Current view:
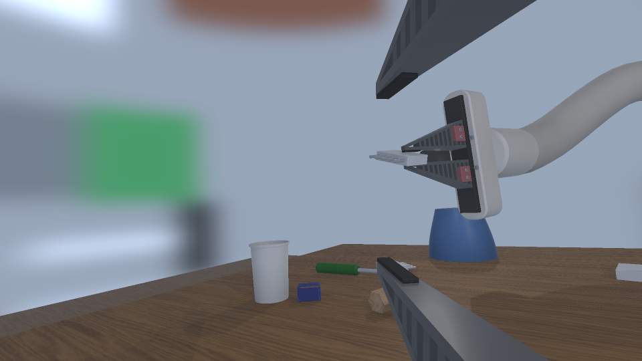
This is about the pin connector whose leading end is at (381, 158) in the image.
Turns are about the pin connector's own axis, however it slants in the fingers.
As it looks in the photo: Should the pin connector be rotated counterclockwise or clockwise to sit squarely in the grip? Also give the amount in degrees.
Counterclockwise, 18°
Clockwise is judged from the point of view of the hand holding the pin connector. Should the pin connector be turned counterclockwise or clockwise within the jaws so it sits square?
Clockwise
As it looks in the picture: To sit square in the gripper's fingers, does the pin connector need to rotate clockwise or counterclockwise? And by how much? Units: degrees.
Counterclockwise, 18°
